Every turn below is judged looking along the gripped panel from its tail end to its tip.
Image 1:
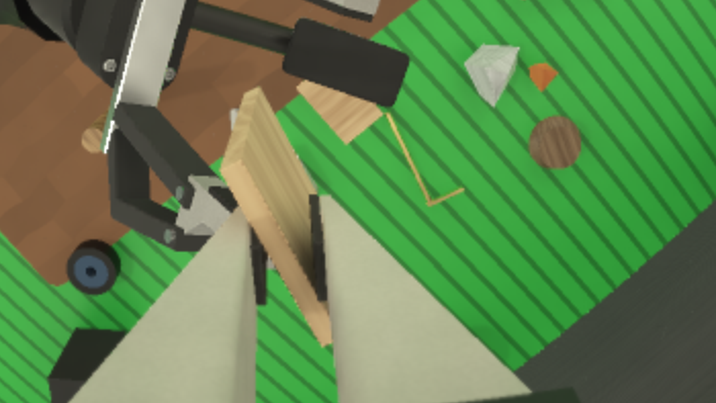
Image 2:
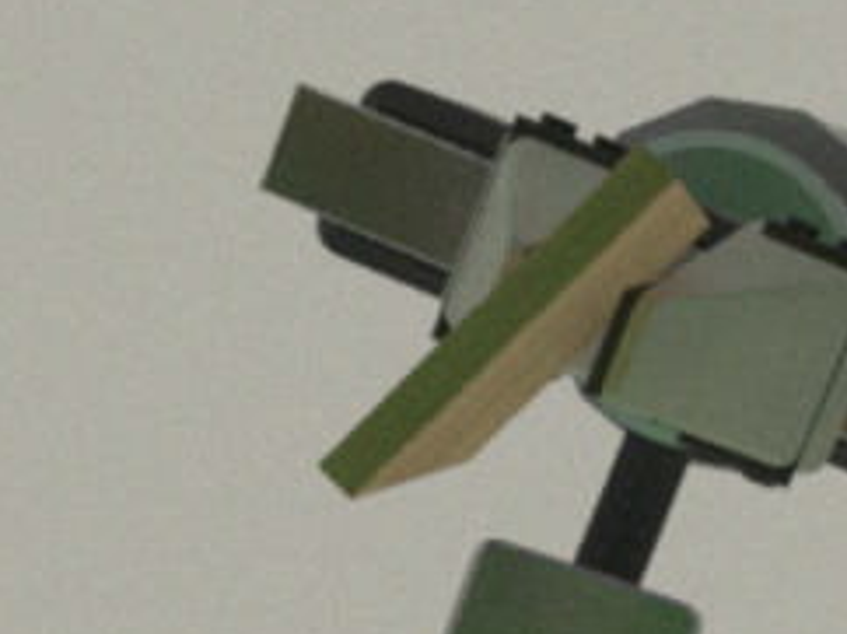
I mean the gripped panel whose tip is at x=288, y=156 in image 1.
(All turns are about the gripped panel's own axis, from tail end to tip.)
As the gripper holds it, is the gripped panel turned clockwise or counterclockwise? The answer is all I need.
counterclockwise
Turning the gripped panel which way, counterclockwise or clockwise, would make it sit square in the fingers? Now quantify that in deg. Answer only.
clockwise, 23°
